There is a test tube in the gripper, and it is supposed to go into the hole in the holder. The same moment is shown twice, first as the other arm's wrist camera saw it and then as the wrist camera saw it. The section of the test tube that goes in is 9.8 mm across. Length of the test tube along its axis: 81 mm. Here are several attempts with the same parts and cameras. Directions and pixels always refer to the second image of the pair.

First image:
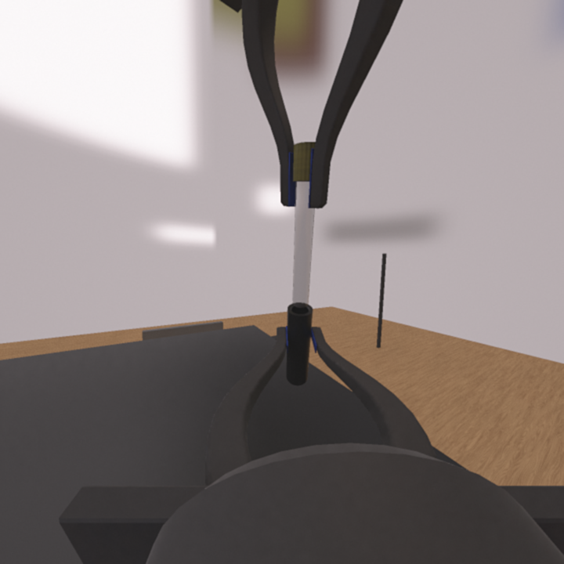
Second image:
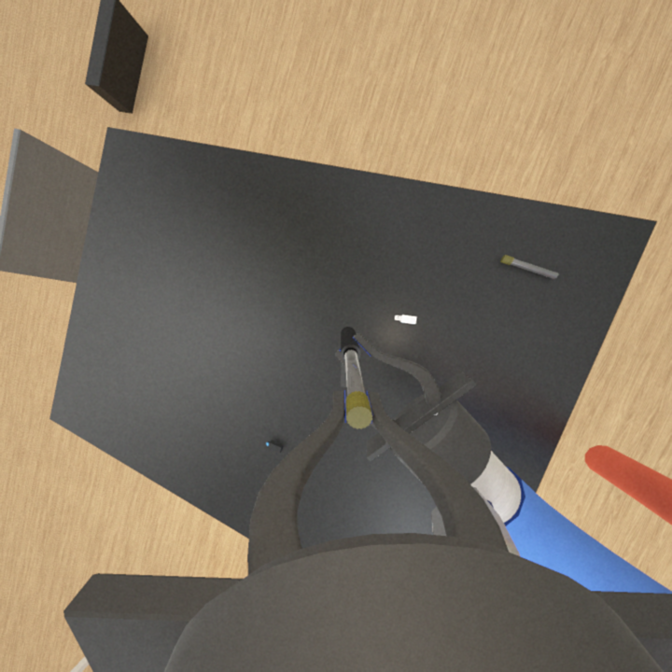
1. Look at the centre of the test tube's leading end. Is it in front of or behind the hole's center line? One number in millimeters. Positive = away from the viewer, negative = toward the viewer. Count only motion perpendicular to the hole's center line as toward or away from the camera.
0.0
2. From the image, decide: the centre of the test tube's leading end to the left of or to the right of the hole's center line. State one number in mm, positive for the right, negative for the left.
0.0
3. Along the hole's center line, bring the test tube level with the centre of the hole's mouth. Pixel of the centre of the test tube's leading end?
x=350, y=353
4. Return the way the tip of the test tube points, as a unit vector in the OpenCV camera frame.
[0.01, -0.30, 0.95]

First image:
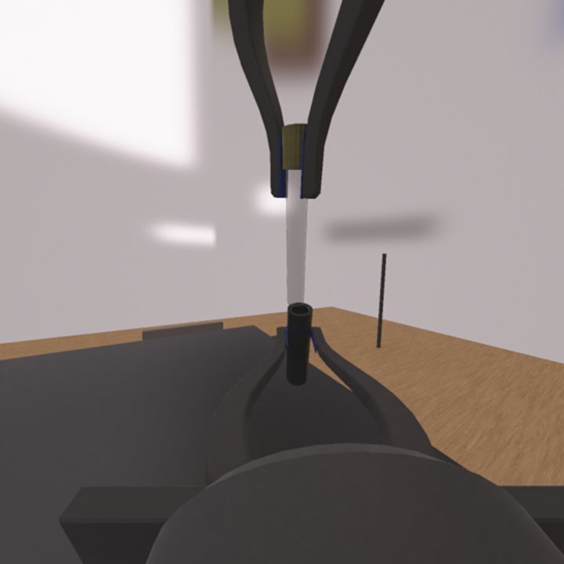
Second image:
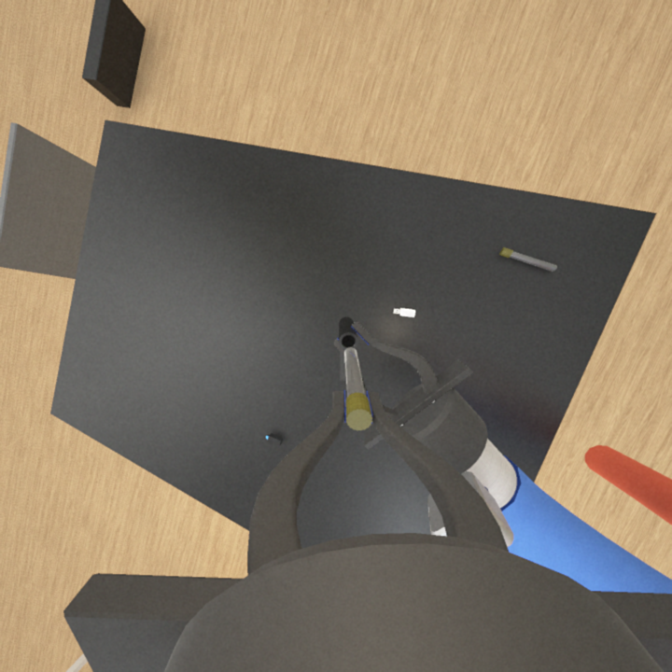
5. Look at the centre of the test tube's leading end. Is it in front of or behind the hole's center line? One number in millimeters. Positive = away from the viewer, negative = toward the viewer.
6.6
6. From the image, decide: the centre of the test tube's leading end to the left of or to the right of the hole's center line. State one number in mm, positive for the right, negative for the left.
0.5
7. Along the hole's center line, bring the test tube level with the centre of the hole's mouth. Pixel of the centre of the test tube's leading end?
x=350, y=349
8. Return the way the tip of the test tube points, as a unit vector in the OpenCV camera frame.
[0.01, -0.34, 0.94]

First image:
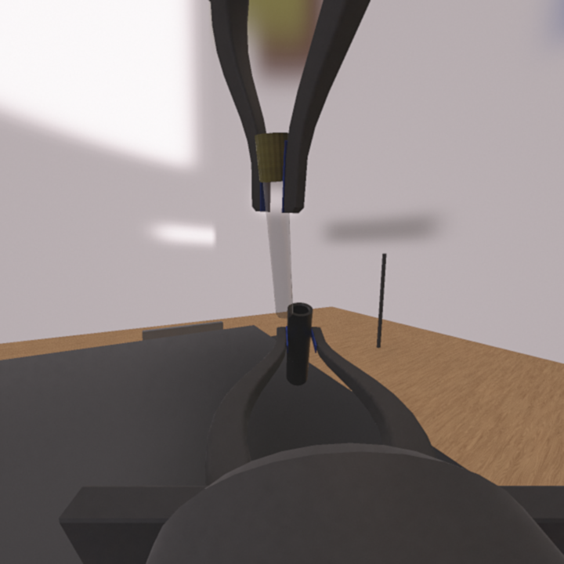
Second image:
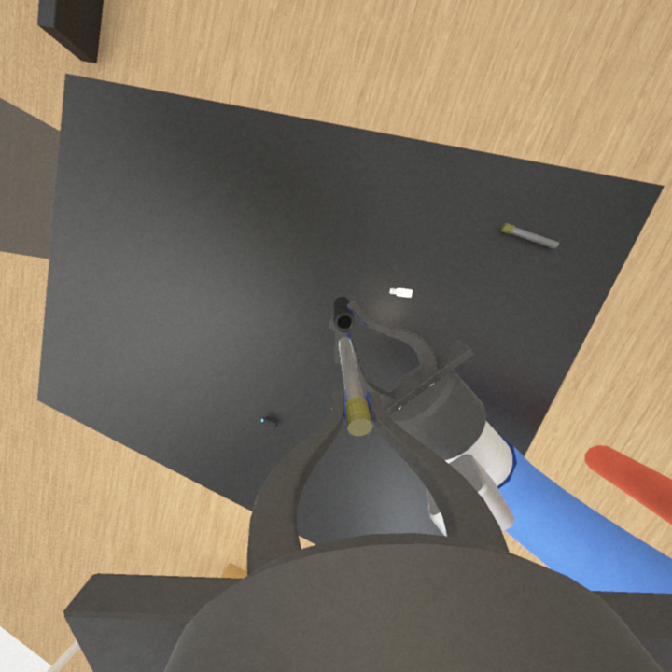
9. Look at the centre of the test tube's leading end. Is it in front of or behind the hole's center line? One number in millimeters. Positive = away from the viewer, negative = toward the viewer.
14.1
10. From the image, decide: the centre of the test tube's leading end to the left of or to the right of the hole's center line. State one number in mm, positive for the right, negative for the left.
-2.1
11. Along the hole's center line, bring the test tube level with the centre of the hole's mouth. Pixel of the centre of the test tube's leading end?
x=344, y=340
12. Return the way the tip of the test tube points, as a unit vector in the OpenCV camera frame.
[-0.06, -0.50, 0.87]

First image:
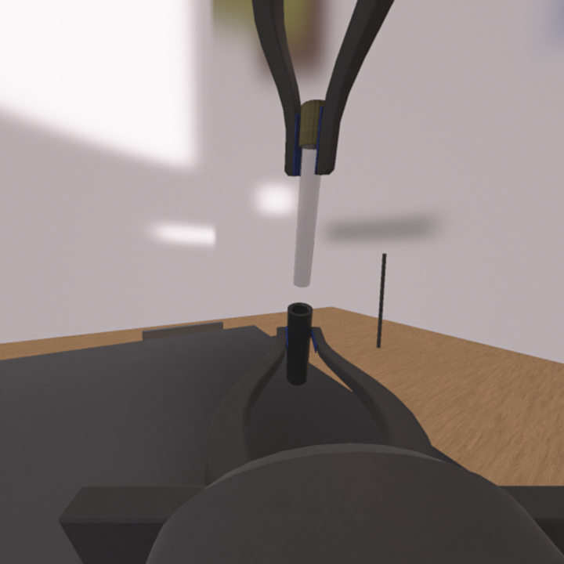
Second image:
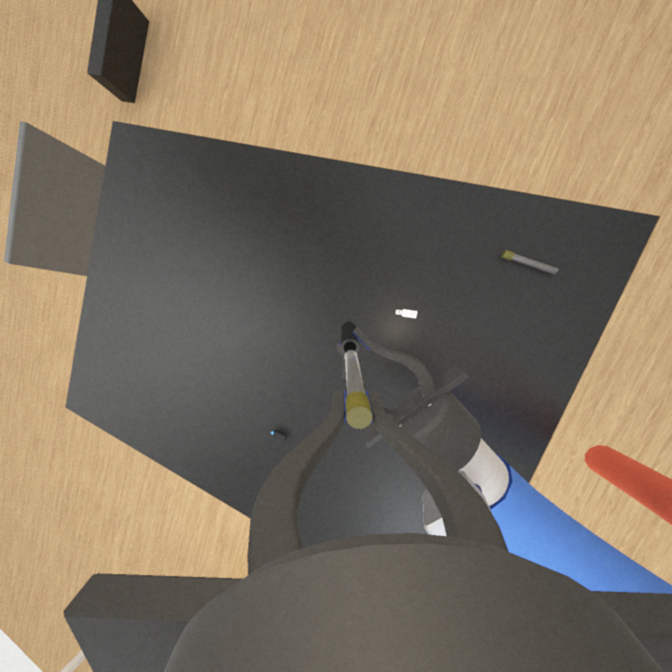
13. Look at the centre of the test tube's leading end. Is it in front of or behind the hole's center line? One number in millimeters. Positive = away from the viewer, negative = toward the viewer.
0.1
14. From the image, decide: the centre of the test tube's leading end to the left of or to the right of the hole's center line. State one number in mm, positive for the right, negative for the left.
0.2
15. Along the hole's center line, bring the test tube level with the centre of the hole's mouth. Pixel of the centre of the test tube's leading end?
x=350, y=347
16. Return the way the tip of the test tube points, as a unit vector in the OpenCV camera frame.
[0.01, -0.30, 0.95]

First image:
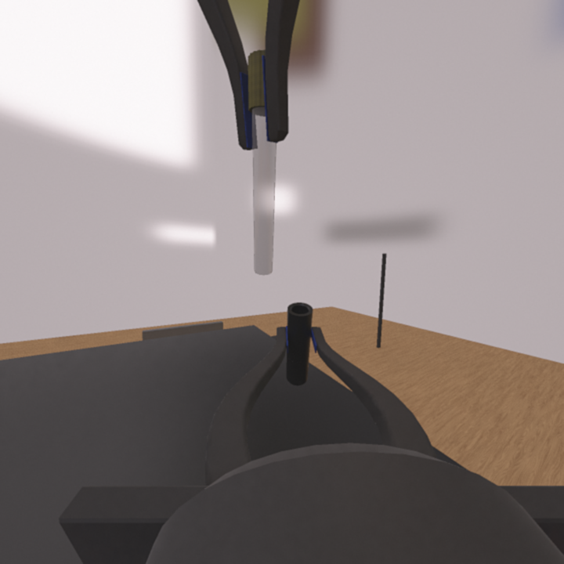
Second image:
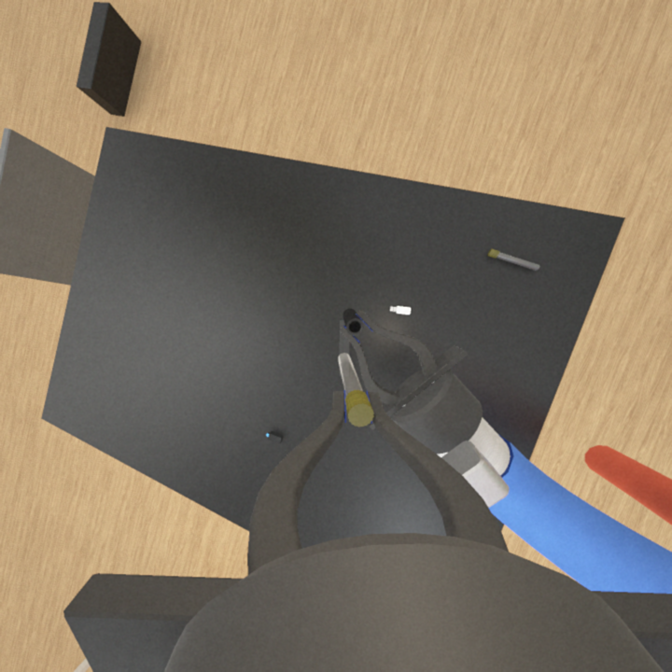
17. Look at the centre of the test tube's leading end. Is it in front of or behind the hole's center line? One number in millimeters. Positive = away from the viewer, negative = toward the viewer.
15.5
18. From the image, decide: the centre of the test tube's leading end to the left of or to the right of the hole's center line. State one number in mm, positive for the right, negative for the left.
-15.9
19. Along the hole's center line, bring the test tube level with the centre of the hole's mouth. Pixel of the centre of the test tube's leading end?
x=342, y=347
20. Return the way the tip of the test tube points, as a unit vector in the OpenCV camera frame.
[-0.06, -0.25, 0.97]
